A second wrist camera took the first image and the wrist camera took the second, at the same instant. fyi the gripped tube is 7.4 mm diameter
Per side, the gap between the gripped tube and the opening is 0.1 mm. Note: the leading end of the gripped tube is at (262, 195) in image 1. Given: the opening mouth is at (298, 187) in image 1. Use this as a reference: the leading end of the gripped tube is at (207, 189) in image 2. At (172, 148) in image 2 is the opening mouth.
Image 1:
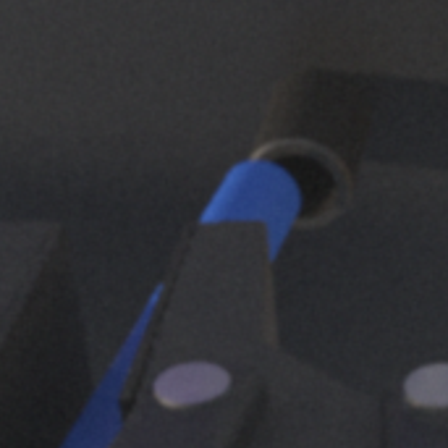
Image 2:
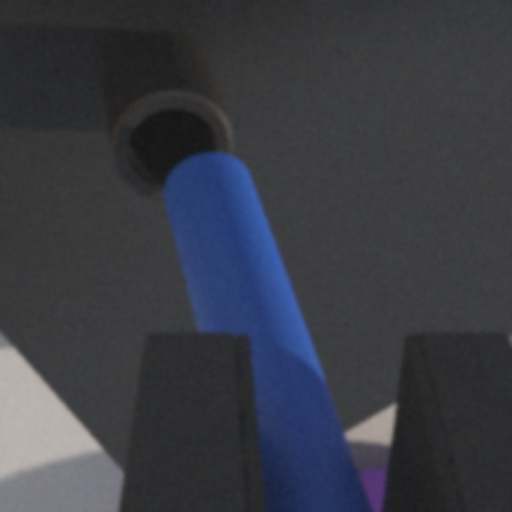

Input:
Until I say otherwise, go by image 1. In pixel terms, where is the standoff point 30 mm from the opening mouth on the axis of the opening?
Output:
(235, 394)
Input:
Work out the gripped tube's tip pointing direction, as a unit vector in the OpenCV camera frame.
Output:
[0.22, -0.60, 0.77]
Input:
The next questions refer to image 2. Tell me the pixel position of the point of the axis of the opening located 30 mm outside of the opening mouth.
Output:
(214, 373)
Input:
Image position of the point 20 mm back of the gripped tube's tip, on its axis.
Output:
(261, 361)
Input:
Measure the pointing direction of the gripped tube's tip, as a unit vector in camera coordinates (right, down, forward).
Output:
[-0.15, -0.45, 0.88]
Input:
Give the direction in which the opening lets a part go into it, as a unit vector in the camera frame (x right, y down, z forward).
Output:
[-0.07, -0.35, 0.93]
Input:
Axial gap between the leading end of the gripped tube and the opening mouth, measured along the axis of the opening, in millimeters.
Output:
4 mm
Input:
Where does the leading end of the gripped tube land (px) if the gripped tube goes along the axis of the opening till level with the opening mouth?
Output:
(202, 165)
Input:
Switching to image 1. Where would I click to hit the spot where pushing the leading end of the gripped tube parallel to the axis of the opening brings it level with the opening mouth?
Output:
(270, 171)
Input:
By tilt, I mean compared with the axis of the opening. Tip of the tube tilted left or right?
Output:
Right
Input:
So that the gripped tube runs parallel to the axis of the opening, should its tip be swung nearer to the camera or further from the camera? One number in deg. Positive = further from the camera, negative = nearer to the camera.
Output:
-5
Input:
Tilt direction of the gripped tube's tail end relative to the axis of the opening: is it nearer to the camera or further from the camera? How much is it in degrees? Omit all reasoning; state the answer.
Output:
5° nearer
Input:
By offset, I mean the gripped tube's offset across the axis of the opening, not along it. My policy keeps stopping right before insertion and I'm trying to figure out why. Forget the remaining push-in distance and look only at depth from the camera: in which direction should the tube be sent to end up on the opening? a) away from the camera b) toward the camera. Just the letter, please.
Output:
a
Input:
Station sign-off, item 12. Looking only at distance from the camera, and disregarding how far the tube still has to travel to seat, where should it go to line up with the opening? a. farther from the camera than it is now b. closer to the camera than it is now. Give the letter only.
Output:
a
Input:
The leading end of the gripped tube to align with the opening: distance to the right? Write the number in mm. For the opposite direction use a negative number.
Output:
+3
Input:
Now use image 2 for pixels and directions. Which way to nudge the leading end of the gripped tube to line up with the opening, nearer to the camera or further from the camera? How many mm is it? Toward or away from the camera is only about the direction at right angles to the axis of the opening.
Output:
2 mm nearer
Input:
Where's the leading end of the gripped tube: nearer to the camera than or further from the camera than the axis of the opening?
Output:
Further
